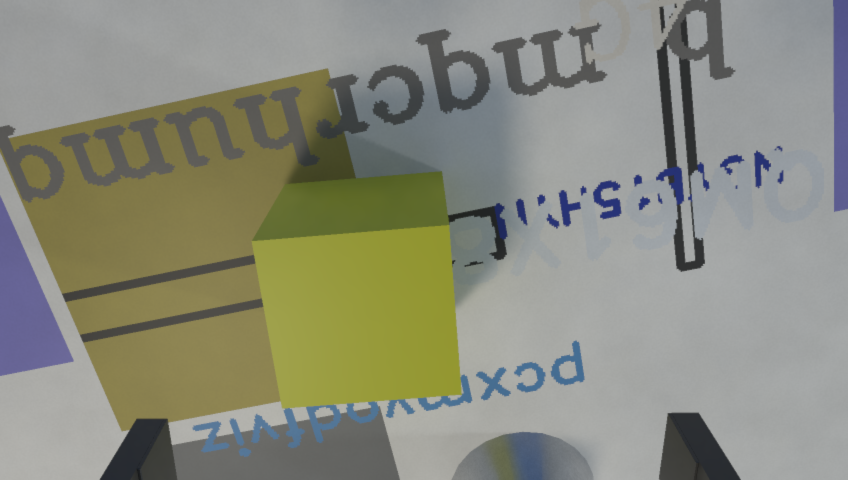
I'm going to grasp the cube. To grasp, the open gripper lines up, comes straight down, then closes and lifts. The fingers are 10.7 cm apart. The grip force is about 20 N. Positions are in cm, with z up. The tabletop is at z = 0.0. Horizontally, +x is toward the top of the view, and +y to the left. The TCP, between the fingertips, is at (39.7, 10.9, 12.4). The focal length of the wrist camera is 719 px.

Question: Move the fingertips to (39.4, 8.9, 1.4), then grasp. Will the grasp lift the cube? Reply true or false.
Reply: false
